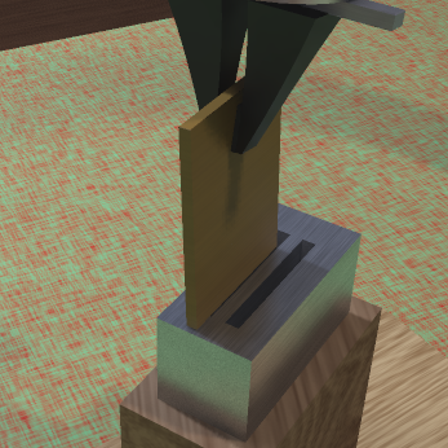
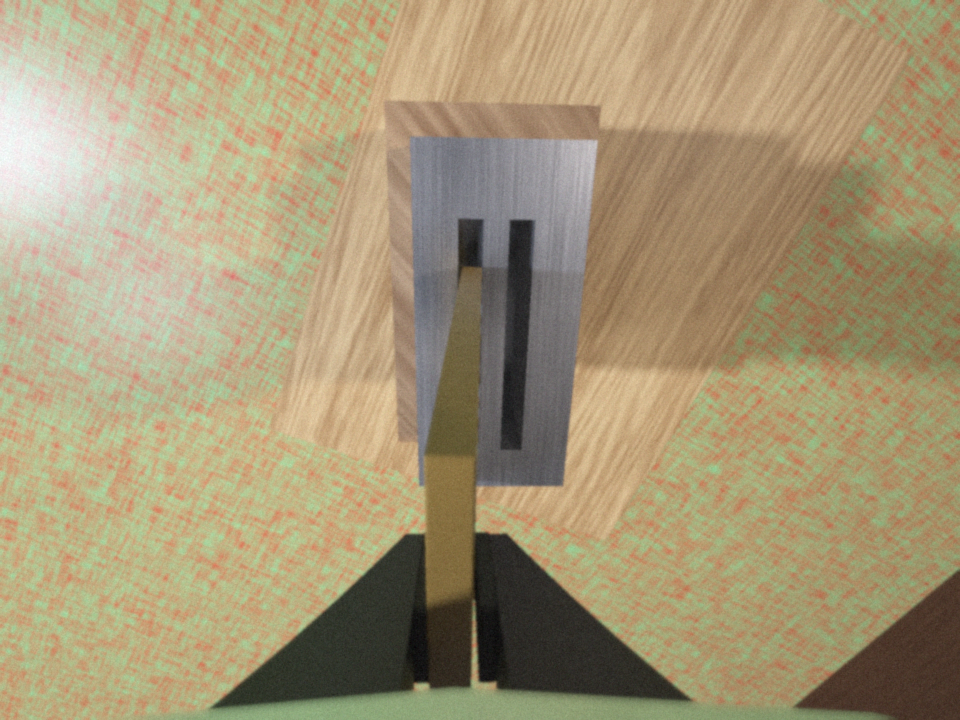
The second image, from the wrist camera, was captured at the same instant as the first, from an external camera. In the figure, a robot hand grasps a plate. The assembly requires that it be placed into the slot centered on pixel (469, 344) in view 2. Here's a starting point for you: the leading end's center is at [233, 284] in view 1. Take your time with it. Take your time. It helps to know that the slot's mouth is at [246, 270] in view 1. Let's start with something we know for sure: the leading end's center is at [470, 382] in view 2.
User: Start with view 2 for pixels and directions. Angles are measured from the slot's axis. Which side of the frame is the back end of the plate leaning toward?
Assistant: Left
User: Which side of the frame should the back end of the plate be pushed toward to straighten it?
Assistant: Right
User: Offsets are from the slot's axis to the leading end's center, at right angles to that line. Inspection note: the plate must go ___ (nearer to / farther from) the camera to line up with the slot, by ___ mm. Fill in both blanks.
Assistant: Nearer to, 12 mm
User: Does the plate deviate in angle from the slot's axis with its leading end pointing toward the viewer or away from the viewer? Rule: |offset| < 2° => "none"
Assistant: none
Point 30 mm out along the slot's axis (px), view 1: [249, 215]
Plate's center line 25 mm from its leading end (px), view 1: [233, 237]
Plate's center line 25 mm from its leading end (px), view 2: [467, 423]
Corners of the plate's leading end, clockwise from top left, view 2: [462, 266], [482, 267], [476, 479], [460, 479]
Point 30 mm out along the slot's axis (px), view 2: [471, 388]
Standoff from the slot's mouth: 0 mm
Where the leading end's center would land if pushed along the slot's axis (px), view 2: [470, 381]
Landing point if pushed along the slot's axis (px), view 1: [233, 285]
